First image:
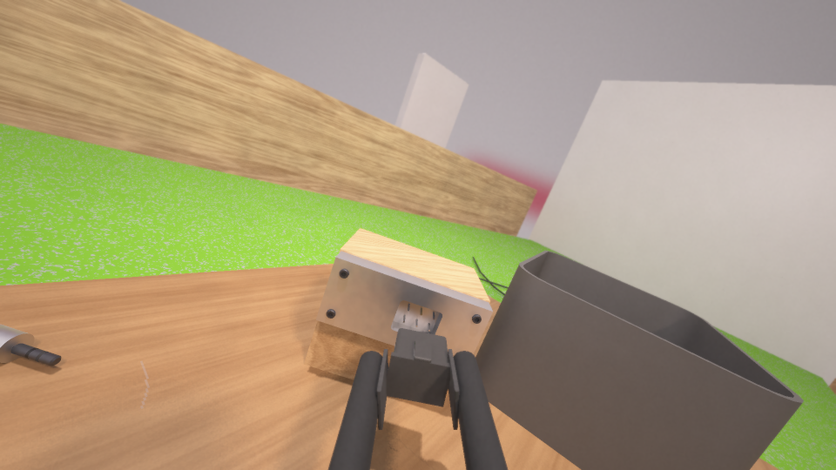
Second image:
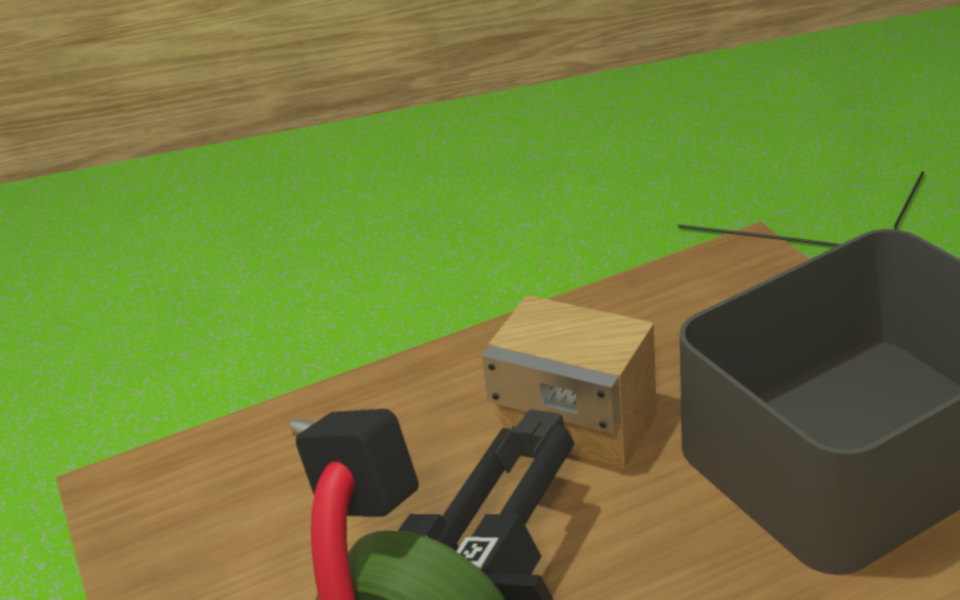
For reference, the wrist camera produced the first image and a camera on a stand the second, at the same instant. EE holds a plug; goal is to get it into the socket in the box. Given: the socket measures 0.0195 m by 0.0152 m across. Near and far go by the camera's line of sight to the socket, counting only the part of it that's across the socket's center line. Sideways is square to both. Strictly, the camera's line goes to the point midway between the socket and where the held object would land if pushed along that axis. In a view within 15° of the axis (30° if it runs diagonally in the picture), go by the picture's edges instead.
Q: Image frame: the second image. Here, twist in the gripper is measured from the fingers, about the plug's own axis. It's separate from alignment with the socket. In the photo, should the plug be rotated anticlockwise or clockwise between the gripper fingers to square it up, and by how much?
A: It should be rotated 11° anticlockwise between the fingers.
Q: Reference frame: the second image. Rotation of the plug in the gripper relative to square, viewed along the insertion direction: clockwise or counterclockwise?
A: Clockwise
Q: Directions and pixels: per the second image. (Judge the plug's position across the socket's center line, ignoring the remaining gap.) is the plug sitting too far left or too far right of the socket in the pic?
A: too far right
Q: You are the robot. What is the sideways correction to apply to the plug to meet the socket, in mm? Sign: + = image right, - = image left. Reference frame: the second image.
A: -3 mm
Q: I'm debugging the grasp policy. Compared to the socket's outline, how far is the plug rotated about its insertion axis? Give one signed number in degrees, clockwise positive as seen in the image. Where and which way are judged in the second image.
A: -9°
